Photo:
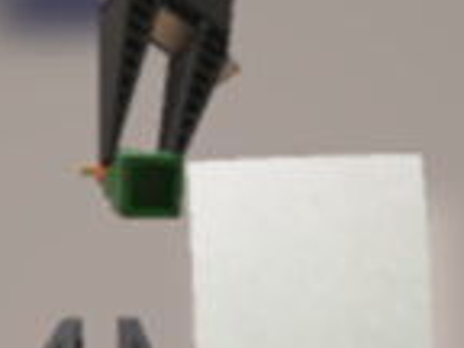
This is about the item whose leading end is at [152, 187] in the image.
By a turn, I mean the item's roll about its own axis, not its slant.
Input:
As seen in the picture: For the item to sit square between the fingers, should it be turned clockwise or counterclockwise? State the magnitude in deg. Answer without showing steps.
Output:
Clockwise, 31.6°
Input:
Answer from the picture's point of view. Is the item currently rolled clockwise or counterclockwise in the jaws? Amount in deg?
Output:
Counterclockwise, 31.6°
